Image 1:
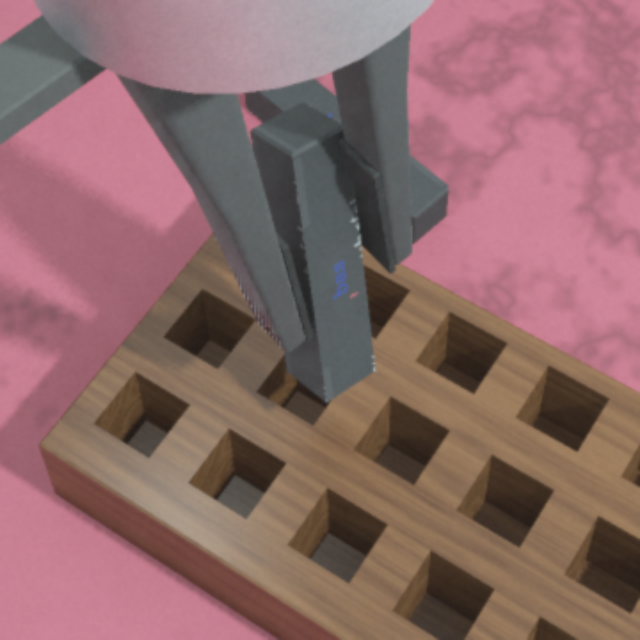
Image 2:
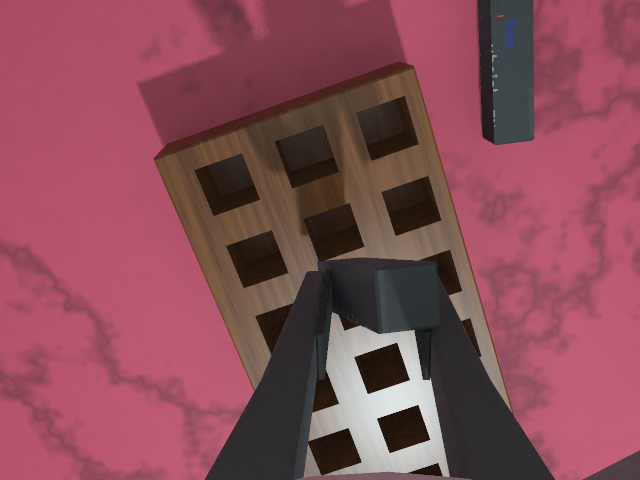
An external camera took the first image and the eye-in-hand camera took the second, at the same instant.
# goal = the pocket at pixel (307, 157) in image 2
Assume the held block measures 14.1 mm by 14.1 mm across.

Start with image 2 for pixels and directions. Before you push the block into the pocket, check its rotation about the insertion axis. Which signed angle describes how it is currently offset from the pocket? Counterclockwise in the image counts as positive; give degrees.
-16°
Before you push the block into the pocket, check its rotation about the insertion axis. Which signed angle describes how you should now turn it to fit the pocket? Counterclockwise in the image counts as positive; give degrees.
+16°
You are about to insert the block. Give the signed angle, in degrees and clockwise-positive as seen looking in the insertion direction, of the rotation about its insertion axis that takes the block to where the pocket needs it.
-16°
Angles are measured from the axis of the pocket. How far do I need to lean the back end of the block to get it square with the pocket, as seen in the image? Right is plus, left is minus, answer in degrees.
-11°
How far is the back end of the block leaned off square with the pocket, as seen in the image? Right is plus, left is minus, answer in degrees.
11°
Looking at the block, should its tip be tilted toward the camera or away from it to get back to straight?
toward
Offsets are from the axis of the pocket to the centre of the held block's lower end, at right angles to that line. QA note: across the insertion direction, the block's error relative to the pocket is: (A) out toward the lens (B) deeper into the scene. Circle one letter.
B
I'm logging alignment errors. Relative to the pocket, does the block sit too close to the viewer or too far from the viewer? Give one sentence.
It sits too far from the viewer.
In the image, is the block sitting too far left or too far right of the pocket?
Right
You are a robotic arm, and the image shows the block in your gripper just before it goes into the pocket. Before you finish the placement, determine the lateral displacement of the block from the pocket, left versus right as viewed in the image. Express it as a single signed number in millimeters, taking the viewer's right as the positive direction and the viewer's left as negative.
+2 mm
